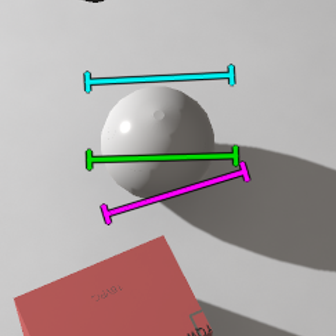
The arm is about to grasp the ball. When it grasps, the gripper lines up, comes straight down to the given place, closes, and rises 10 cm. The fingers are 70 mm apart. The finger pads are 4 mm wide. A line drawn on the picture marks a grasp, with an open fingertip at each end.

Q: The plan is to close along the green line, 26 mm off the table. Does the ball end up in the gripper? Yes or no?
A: Yes
